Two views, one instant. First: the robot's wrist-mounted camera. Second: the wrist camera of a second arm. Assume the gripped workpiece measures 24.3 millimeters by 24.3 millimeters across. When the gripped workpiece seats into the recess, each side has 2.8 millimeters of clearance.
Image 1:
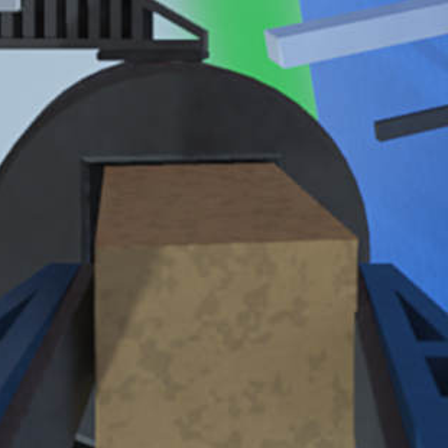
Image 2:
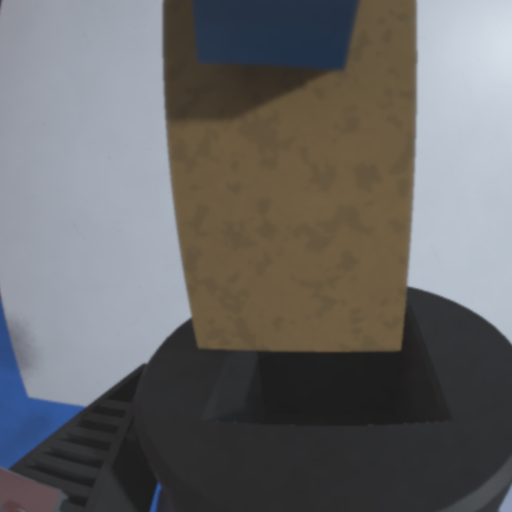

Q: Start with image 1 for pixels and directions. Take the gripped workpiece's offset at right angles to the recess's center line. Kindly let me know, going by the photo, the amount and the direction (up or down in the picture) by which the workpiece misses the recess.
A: Up, 3 mm

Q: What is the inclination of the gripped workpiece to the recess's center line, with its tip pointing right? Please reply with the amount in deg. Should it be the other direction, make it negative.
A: 1

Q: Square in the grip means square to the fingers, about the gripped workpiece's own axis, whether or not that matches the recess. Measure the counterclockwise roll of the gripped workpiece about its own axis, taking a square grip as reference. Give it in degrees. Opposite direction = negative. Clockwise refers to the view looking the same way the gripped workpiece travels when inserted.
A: 0

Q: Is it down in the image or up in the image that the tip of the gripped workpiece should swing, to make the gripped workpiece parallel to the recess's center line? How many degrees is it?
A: 0 deg
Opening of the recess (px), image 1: [184, 256]
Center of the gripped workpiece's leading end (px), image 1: [190, 248]
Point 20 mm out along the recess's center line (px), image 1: [198, 293]
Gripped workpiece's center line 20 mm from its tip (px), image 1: [202, 287]
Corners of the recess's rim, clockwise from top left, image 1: [86, 162], [279, 158], [279, 346], [87, 357]
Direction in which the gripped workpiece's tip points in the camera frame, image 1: [-0.15, -0.04, 0.99]
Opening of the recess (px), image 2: [327, 352]
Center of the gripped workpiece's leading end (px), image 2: [304, 302]
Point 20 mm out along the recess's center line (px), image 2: [325, 227]
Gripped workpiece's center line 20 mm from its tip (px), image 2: [299, 162]
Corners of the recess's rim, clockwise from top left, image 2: [251, 307], [407, 306], [444, 416], [208, 416]
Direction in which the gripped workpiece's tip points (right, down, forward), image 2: [0.01, 0.92, 0.40]
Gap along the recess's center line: 9 mm
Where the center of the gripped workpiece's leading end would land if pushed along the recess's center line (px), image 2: [306, 352]
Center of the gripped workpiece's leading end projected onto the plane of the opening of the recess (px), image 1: [185, 235]

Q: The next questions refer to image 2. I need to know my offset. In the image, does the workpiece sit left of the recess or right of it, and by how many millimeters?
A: Left of it, 3 mm

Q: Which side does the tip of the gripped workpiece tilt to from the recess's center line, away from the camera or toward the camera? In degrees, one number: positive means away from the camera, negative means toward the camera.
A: 1
